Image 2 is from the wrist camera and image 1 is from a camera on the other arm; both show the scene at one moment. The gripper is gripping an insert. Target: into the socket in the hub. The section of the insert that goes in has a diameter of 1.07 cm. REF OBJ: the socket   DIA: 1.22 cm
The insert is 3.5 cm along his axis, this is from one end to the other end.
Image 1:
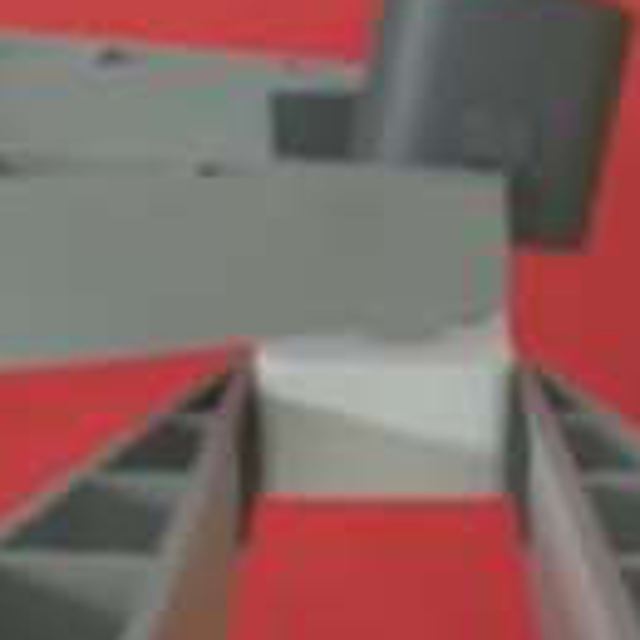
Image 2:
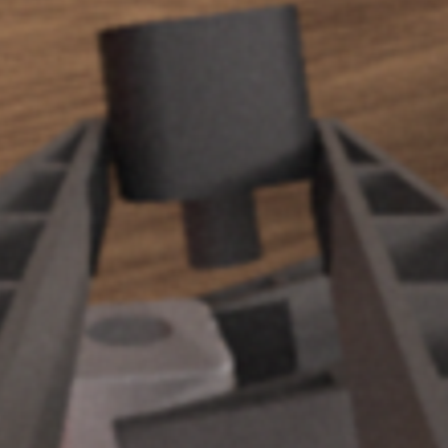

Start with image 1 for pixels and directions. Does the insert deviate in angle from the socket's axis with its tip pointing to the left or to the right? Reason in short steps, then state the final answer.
Tip at (441, 307)
30 mm back along its center line: (498, 27)
If it were straight, that would be at (444, 26)
The difference has a component of 55.1 px to the right
At about 9.93 px/mm, that's 55.1 / 9.93 = 5.5 mm
Its rear end leans asin(5.5 / 30) = 11° that way, so its tip points to the left
So: left

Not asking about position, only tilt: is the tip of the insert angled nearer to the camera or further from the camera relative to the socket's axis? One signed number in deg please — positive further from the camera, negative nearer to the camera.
-5

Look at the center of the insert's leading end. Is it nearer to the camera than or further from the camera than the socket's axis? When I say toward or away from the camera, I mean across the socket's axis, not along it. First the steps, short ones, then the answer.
Image 1: tip at (441, 307), socket at (403, 324)
Image 2: tip at (225, 263), socket at (129, 330)
Let g be the gap along the axis, d the offset away from image 1's camera, and s the offset to the right in image 1
s ≈ 4.1 mm
In image 1 it looks 1.9 mm out along the axis: 0.93 g + 0.37 d = 1.9
In image 2 it looks 13.9 mm across the axis (right is positive): -1.0 d - 0.05 s = 13.9
Solving: g = 7.7 mm, d = -14.1 mm
So: nearer

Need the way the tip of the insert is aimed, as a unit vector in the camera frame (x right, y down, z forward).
[-0.19, 0.96, 0.20]

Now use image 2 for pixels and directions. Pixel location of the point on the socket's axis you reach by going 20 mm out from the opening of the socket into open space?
(123, 192)

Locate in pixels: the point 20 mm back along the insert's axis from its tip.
(207, 123)

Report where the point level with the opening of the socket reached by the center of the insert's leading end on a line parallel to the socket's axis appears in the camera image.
(226, 314)

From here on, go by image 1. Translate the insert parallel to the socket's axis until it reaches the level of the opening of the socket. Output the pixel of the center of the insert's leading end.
(440, 374)

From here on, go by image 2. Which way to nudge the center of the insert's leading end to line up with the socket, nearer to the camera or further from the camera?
nearer

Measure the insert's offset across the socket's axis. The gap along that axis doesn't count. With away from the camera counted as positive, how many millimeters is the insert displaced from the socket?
5.4 mm

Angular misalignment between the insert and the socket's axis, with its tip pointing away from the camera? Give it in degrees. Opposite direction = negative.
-10
